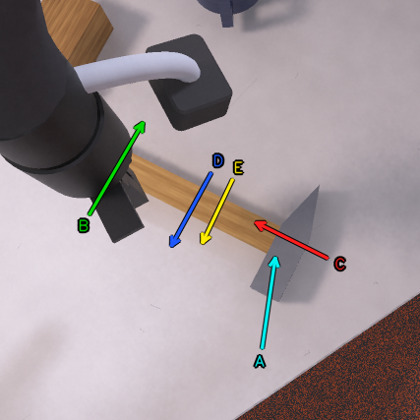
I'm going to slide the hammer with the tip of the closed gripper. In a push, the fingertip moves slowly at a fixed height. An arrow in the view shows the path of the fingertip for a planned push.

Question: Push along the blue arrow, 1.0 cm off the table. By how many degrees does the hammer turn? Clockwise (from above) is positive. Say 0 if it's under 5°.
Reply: -40
